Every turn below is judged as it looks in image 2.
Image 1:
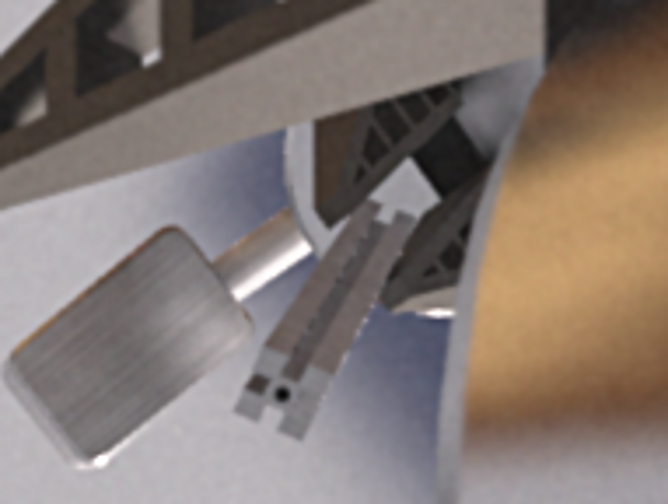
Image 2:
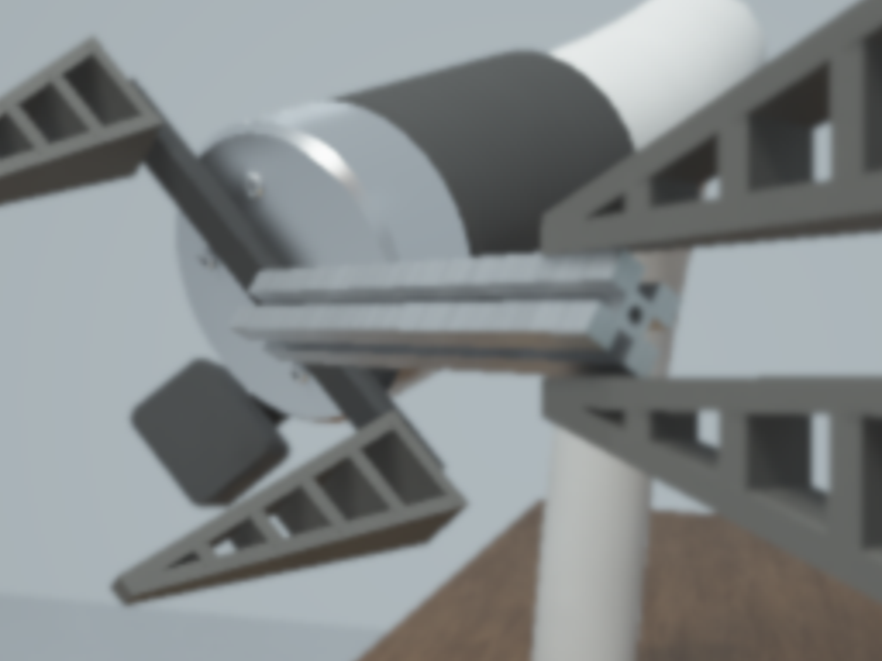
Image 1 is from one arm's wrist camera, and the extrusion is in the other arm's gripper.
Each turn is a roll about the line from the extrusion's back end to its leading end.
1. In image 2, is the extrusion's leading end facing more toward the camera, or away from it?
Away
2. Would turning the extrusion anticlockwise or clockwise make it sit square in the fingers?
Anticlockwise
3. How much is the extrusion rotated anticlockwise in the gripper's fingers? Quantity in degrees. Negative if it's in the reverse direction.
-29.7
